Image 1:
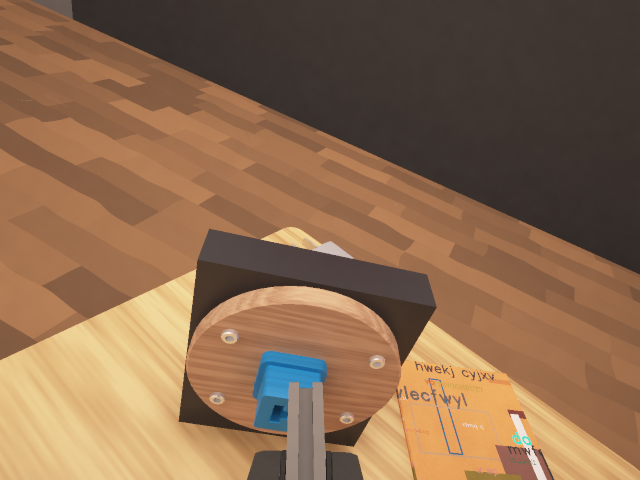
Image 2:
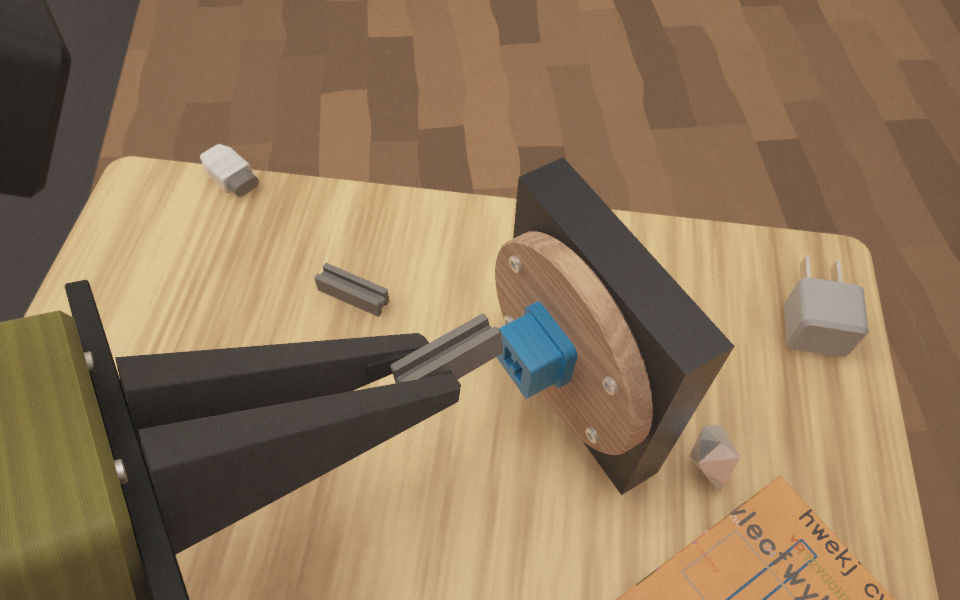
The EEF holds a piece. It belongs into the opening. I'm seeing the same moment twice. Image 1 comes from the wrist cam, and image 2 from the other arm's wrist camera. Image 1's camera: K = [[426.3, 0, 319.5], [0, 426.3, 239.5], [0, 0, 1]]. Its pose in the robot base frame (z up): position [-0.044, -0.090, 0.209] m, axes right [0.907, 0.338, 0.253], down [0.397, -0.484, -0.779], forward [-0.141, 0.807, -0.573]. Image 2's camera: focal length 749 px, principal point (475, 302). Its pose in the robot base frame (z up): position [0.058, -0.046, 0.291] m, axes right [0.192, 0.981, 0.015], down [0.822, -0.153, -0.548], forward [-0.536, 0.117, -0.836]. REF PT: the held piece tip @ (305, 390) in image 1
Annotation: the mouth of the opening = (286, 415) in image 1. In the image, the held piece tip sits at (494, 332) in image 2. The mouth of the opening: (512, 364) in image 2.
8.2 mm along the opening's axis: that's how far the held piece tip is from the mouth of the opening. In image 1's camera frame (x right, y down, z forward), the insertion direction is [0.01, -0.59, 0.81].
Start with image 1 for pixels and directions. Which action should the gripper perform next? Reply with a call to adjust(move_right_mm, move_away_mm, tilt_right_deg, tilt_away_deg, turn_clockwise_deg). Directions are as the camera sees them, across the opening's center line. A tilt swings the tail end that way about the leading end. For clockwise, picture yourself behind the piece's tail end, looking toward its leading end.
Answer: adjust(-5.3, 26.4, -2, -1, 13)

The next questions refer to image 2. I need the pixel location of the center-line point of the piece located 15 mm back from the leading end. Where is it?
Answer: (449, 358)

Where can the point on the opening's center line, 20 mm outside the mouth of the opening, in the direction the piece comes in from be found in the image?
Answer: (458, 393)

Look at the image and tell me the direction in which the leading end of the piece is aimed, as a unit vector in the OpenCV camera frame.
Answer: [0.84, -0.46, 0.30]

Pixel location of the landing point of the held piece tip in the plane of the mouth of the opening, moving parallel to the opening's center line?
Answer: (518, 319)

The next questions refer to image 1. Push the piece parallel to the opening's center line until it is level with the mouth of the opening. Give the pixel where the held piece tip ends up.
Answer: (306, 365)
